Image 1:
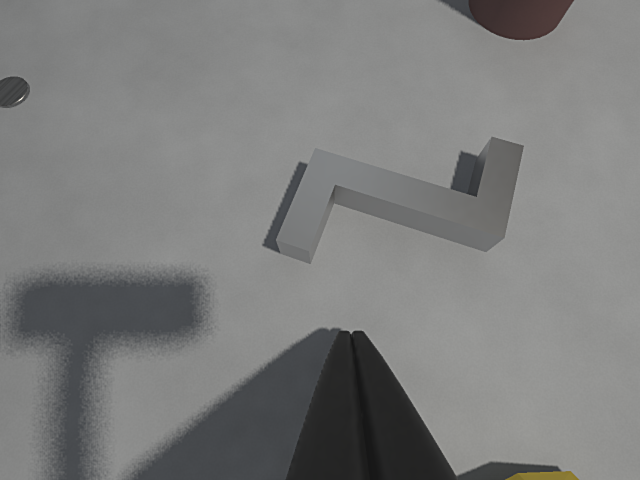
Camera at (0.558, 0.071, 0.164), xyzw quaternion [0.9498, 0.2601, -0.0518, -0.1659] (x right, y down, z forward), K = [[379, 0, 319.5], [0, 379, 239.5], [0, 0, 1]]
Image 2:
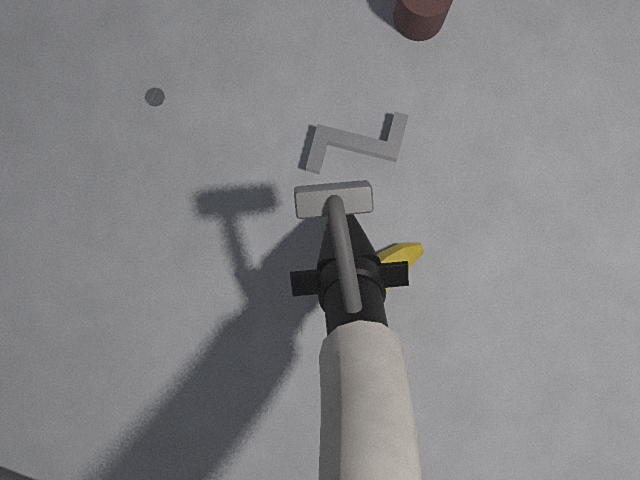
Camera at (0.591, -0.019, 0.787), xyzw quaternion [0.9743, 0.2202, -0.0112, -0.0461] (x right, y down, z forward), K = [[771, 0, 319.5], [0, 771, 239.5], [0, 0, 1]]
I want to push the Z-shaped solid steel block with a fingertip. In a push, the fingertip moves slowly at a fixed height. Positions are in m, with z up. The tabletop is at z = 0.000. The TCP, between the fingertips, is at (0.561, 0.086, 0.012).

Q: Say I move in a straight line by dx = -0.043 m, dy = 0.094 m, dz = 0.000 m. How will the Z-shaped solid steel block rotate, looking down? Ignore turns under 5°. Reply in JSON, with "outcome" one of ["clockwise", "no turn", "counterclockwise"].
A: {"outcome": "clockwise"}

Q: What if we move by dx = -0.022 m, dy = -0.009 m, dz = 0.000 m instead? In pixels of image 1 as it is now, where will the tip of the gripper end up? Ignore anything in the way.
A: (290, 338)
